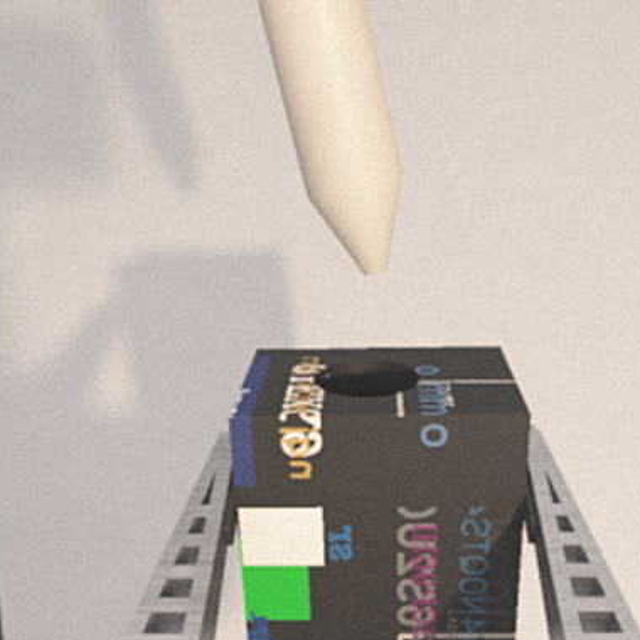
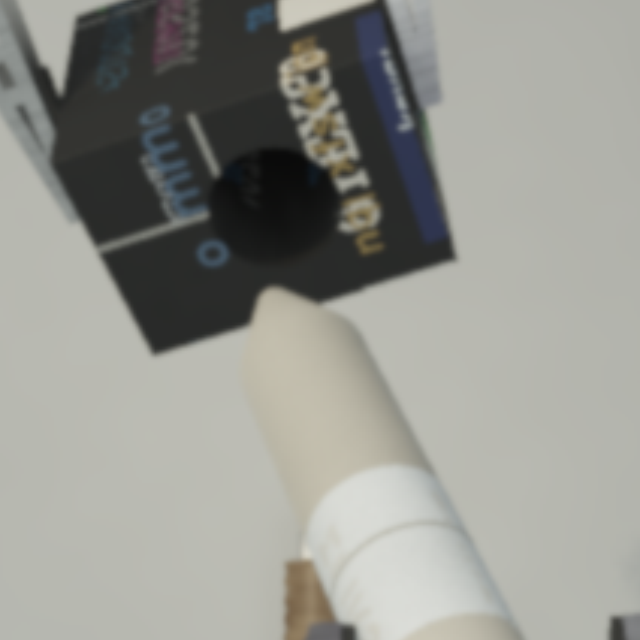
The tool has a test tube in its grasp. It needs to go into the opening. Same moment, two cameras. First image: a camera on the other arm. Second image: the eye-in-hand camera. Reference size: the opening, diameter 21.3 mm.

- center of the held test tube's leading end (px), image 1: (375, 271)
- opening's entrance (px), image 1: (366, 377)
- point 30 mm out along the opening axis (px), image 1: (364, 225)
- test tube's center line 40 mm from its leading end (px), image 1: (324, 52)
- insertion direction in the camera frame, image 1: [0.02, 0.93, 0.38]
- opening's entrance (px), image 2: (275, 209)
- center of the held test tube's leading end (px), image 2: (273, 301)
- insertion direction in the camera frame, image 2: [-0.10, -0.68, 0.73]
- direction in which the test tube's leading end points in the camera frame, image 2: [-0.32, -0.65, 0.68]
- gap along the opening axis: 20.7 mm
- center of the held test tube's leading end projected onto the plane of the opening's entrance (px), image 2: (270, 228)
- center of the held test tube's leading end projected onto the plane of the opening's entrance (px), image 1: (376, 372)
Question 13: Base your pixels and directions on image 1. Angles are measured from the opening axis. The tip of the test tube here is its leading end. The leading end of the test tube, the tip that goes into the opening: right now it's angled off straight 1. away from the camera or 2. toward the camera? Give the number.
2
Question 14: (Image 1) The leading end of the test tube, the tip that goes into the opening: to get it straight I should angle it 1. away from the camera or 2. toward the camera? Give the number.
1
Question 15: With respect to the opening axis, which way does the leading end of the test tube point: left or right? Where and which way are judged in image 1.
right
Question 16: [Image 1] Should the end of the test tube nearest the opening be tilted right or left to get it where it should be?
left
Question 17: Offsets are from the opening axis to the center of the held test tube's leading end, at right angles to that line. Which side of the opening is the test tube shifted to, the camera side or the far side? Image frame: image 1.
The far side, 2.9 mm.
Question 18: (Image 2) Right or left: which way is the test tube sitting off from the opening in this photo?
left
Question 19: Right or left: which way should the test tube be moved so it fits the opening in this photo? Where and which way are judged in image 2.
right
